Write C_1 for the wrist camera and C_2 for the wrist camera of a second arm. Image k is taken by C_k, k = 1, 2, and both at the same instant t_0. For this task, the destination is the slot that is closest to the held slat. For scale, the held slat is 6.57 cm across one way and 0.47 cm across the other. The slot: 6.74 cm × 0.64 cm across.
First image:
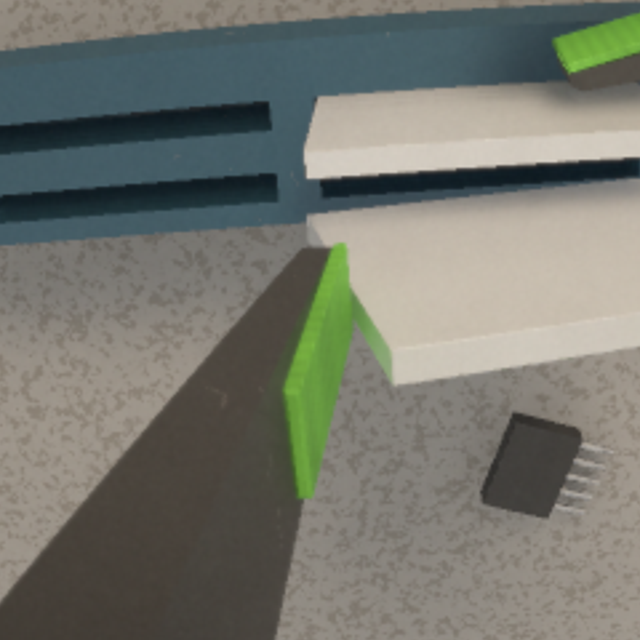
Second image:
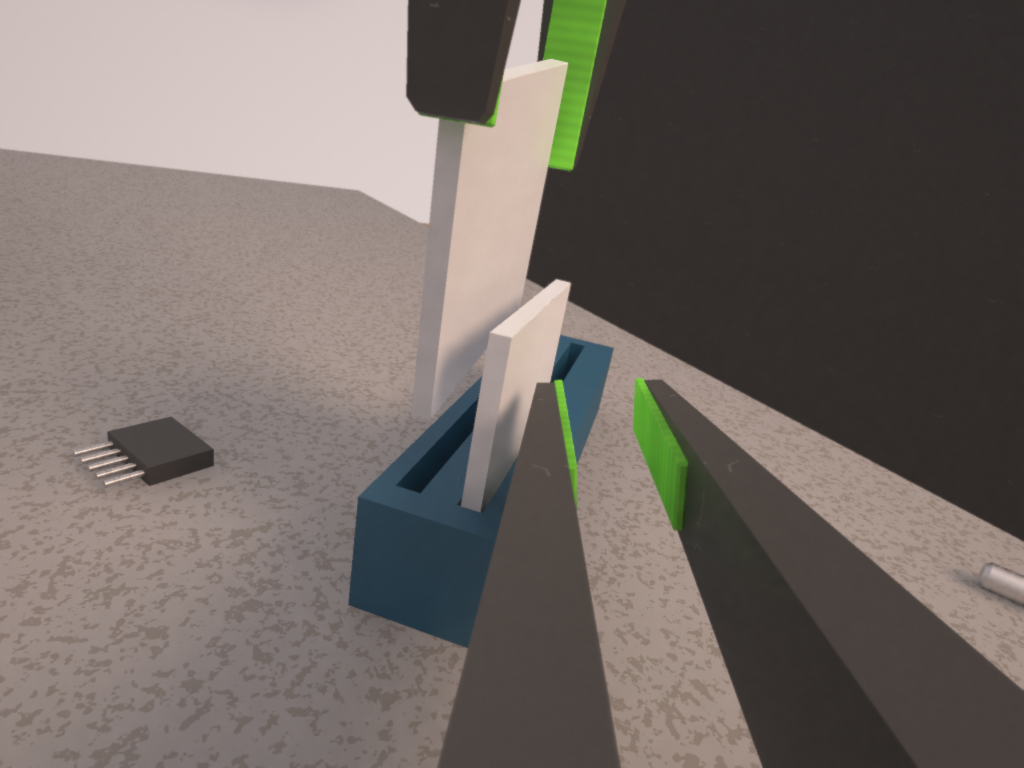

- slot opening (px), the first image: (481, 172)
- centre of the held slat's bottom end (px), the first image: (481, 207)
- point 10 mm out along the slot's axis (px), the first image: (486, 186)
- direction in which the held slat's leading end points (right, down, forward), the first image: [-0.28, -0.25, 0.93]
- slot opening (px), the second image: (458, 432)
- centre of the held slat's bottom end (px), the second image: (474, 352)
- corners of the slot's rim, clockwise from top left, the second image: (485, 390), (503, 395), (420, 493), (395, 485)
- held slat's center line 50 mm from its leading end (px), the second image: (503, 165)
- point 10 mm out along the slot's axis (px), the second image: (463, 400)
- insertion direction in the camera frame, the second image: [-0.17, 0.91, 0.37]
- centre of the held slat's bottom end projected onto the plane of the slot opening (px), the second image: (462, 429)
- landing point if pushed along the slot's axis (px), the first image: (470, 173)

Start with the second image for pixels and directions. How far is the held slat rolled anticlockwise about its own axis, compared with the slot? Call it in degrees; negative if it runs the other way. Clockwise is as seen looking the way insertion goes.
-0.9

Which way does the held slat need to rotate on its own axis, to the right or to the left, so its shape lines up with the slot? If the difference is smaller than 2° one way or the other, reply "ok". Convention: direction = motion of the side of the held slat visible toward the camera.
ok

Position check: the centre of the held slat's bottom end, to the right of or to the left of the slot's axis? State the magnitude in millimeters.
right, 0.8 mm

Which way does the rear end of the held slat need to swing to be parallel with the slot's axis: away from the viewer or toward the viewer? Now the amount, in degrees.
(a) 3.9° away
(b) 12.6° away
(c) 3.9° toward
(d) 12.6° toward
b

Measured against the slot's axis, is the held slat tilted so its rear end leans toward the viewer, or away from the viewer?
toward

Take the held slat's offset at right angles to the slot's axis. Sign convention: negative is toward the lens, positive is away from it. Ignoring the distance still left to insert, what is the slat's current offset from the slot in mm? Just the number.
2.3

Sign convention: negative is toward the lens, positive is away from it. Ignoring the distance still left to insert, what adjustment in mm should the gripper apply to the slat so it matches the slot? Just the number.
-2.3
